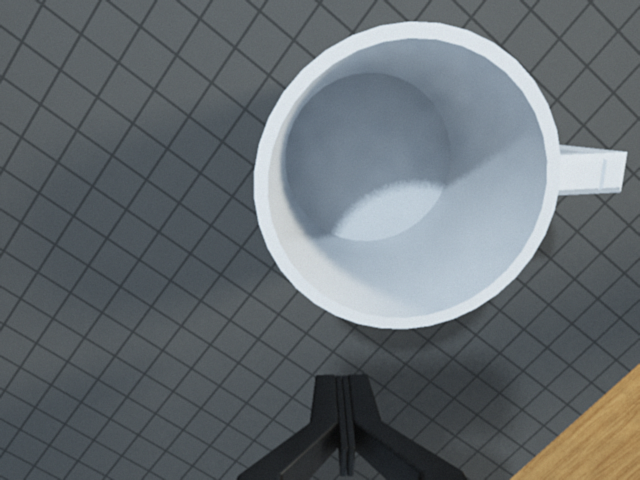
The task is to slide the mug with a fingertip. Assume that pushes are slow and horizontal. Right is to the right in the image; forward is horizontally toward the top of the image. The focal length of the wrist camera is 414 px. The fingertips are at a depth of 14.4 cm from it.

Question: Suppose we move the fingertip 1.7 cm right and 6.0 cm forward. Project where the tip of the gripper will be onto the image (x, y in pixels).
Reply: (399, 219)

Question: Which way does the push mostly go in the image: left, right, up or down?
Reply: up

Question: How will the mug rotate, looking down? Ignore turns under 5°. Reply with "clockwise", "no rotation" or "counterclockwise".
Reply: no rotation

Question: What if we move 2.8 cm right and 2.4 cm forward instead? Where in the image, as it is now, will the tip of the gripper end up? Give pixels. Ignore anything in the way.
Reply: (427, 325)

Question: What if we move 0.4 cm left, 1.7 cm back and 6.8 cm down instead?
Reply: (323, 334)

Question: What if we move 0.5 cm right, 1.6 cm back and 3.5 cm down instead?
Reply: (347, 368)

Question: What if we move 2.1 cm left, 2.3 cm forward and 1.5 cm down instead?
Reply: (281, 308)

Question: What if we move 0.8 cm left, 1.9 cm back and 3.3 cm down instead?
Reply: (317, 378)

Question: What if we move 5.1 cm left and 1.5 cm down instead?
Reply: (204, 365)

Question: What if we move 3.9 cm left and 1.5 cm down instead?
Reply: (235, 364)
